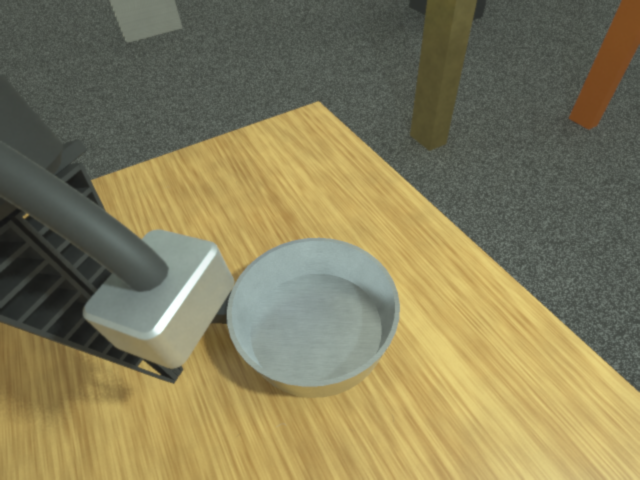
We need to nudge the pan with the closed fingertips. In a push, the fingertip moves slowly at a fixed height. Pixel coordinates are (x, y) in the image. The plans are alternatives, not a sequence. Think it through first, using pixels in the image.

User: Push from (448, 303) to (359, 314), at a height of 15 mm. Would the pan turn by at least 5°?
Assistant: Center of mass: (299, 319)
Looking along the push, its line passes 2 mm left of the center of mass.
That leaves almost no lever to turn it.
Answer: No

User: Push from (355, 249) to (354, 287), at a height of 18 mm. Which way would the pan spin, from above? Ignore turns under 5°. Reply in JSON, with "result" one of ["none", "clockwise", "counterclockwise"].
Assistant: Center of mass: (299, 319)
Looking along the push, its line passes 43 mm left of the center of mass.
Pushing on the left turns it clockwise.
Answer: {"result": "clockwise"}

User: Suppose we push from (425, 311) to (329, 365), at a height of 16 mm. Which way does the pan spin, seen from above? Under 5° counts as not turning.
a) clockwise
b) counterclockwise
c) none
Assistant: Center of mass: (299, 319)
Looking along the push, its line passes 46 mm left of the center of mass.
Pushing on the left turns it clockwise.
Answer: a

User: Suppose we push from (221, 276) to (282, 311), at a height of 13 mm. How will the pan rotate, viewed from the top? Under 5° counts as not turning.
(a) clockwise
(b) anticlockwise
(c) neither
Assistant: Center of mass: (299, 319)
Looking along the push, its line passes 1 mm right of the center of mass.
That leaves almost no lever to turn it.
Answer: c

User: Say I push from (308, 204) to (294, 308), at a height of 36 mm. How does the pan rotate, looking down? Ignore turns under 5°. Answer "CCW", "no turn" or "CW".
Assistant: Center of mass: (299, 319)
Looking along the push, its line passes 1 mm right of the center of mass.
That leaves almost no lever to turn it.
Answer: no turn
